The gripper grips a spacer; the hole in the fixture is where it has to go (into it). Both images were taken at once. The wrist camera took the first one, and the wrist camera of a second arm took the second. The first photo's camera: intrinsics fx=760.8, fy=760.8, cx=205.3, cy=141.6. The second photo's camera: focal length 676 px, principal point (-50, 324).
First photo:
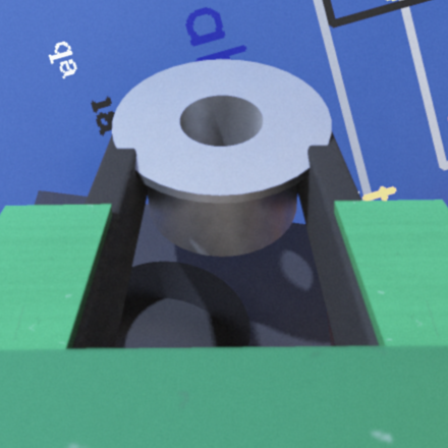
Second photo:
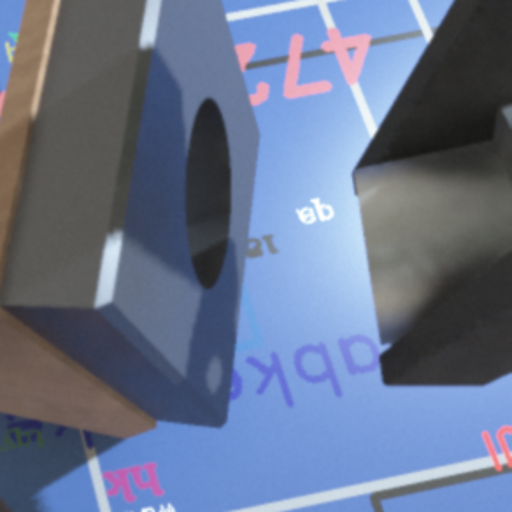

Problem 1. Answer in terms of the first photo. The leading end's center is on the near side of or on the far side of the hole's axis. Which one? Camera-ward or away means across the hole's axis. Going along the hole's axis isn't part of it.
far side
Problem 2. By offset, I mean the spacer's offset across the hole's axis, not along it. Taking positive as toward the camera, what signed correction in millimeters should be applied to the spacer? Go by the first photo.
+14 mm
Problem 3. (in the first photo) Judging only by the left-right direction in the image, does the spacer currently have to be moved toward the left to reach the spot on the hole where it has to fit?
Yes
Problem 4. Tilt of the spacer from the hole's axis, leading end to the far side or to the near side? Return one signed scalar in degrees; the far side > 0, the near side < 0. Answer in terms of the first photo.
3
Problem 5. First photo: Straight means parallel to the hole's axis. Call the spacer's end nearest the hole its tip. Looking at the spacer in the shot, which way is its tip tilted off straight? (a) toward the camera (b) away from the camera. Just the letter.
b
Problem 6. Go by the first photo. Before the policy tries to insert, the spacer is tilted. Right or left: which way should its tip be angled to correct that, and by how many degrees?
Left, 9 degrees
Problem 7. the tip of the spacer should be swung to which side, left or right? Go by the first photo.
left
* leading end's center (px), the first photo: (222, 200)
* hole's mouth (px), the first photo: (171, 320)
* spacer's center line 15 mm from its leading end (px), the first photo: (221, 148)
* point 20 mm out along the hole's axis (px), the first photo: (182, 259)
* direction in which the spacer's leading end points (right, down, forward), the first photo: [0.03, 0.77, 0.64]
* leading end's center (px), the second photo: (367, 257)
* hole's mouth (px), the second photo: (211, 195)
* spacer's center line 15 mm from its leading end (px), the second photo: (468, 242)
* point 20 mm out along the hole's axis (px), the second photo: (330, 188)
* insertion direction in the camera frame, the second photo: [-0.83, -0.04, 0.56]
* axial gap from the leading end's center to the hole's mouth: 26 mm
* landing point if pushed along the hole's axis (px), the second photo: (220, 259)
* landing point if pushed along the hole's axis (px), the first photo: (205, 279)
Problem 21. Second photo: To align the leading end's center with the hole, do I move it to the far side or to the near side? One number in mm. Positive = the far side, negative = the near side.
-9
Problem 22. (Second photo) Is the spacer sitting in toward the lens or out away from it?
out
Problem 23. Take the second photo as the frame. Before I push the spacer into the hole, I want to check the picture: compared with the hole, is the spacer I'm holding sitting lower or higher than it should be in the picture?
lower
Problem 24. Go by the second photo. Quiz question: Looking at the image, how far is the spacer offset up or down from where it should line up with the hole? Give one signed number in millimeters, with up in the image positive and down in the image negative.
-13 mm
